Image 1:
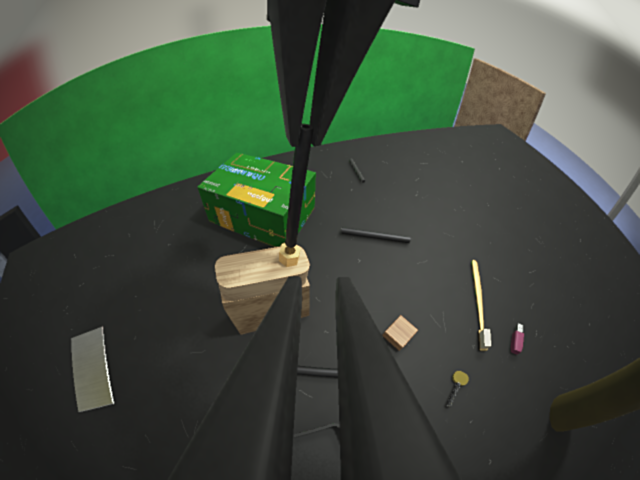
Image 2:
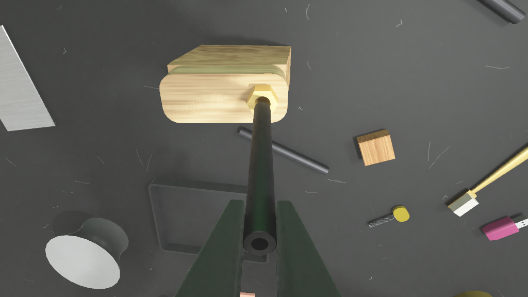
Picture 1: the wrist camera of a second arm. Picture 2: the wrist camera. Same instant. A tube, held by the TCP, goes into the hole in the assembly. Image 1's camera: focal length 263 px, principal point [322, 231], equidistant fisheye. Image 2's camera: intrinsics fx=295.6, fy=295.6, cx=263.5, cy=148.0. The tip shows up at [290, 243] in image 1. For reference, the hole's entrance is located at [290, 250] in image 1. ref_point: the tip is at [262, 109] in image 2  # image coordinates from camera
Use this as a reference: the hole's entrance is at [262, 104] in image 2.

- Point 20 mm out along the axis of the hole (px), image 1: [291, 232]
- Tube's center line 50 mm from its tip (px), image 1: [296, 191]
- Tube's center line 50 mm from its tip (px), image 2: [261, 156]
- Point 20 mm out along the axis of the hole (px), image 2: [262, 118]
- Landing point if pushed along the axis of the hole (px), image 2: [262, 104]
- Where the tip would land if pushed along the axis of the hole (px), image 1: [290, 250]

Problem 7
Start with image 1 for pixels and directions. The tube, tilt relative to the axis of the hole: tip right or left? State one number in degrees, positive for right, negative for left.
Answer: 0

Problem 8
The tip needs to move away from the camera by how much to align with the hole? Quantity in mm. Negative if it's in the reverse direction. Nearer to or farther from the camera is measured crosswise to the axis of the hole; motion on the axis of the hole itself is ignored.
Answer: 0.1

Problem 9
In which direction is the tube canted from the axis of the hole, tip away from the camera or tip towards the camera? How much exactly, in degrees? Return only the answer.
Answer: 0°
